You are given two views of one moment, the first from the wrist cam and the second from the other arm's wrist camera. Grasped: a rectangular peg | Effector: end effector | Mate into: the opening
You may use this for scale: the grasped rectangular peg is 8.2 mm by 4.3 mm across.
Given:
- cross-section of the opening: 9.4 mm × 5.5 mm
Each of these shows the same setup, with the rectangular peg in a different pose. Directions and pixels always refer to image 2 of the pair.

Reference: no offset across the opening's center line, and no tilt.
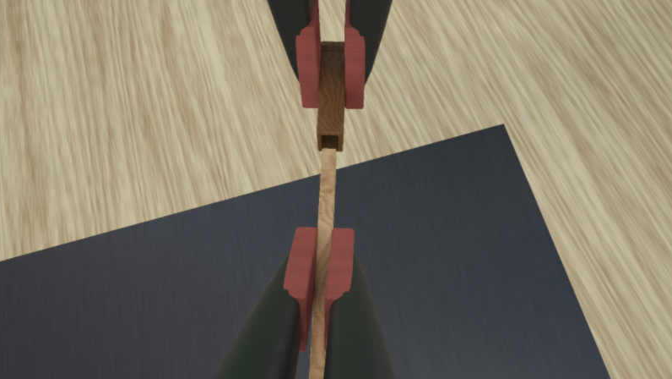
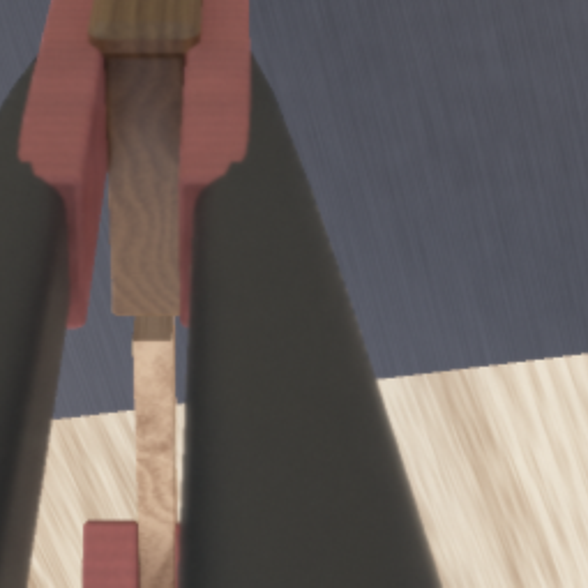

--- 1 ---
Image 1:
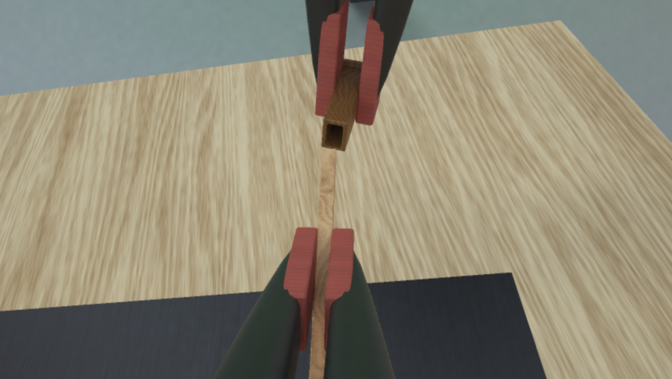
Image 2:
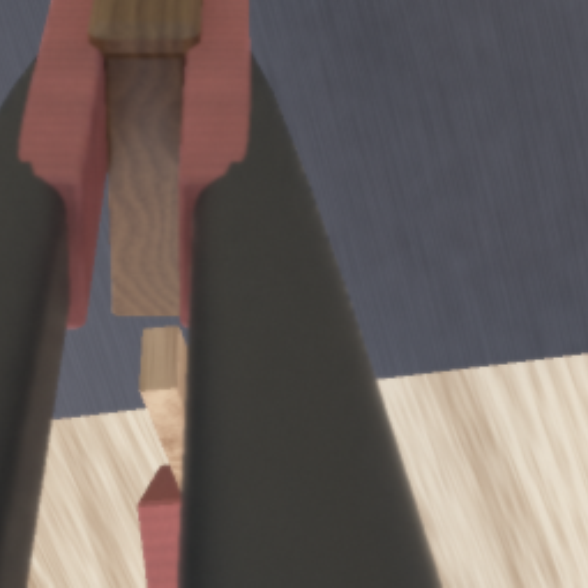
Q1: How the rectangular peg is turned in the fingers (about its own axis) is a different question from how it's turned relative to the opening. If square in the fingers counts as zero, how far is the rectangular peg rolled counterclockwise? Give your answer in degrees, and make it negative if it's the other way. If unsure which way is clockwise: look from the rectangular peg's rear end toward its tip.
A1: 0
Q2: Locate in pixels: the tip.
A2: x=159, y=358
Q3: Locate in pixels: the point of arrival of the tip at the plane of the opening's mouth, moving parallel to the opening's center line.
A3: x=158, y=285
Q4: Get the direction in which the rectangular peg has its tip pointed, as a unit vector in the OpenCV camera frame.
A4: [-0.18, -0.72, -0.66]

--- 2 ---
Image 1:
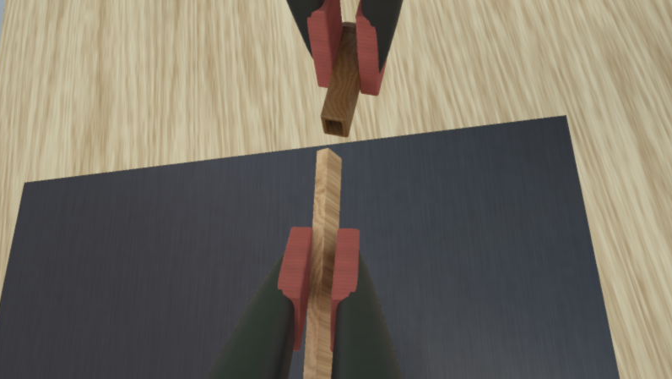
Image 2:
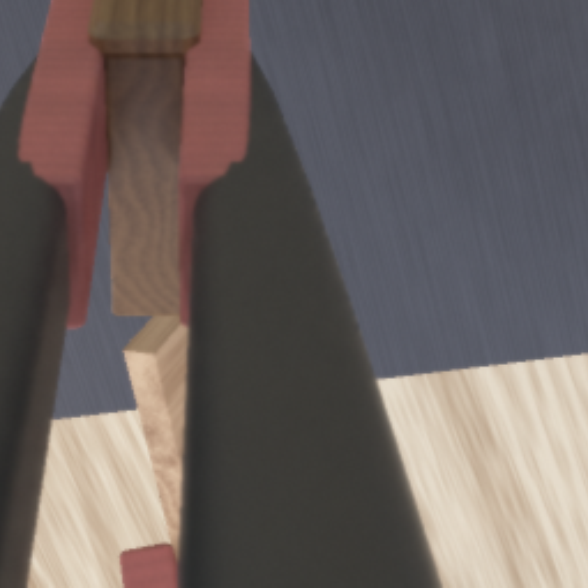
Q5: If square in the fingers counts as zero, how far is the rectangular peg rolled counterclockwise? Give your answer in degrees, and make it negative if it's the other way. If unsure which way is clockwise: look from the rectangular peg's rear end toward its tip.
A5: +31
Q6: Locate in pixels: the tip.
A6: x=156, y=332
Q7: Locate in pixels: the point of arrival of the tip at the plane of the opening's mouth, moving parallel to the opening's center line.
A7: x=155, y=270
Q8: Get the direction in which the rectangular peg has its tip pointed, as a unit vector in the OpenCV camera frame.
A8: [-0.19, -0.93, -0.31]

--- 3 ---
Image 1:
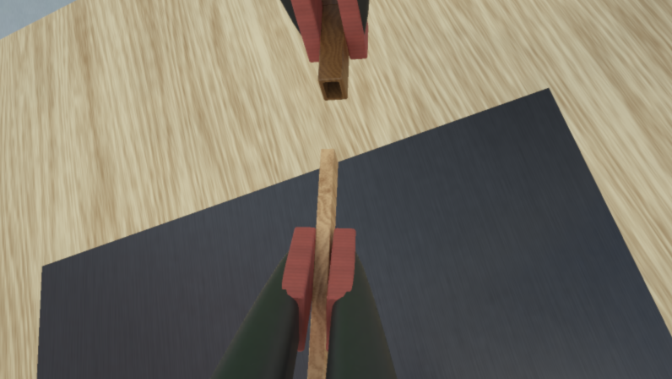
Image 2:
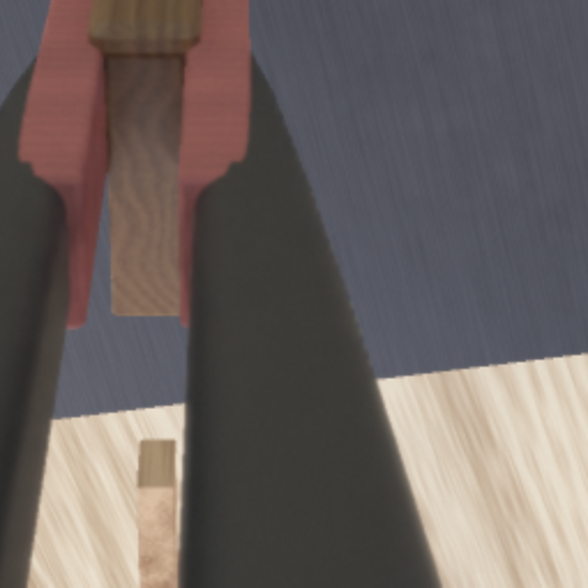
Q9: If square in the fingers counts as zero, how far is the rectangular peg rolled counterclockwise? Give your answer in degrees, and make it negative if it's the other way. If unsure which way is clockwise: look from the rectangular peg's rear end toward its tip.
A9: +8
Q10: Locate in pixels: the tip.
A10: x=156, y=463
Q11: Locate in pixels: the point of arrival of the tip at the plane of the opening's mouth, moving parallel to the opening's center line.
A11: x=152, y=284
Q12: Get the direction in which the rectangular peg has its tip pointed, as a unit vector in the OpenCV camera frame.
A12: [0.00, -0.92, -0.38]

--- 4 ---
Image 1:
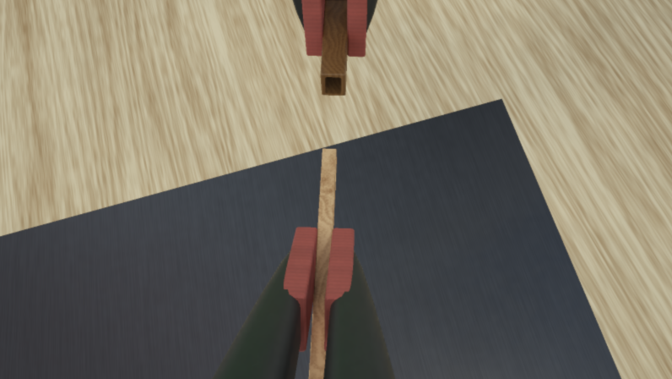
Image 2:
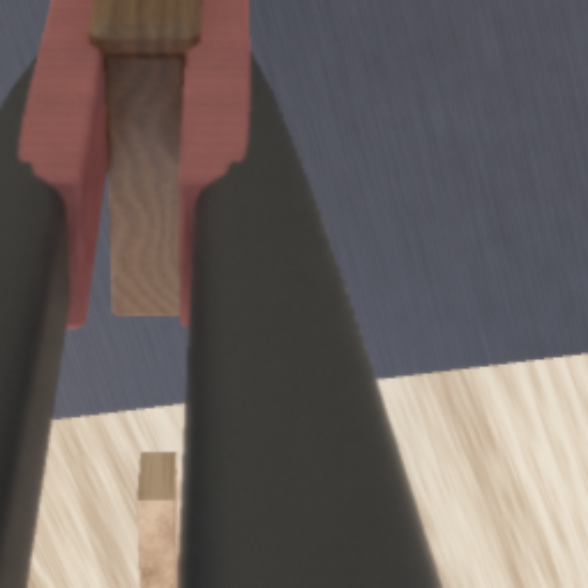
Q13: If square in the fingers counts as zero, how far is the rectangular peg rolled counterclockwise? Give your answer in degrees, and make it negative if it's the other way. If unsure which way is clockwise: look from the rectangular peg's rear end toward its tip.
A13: 0
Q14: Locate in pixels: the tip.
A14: x=157, y=475
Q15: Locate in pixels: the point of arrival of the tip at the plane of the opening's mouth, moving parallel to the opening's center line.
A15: x=153, y=284
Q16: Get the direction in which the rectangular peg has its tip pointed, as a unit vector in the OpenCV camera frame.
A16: [0.00, -0.92, -0.38]
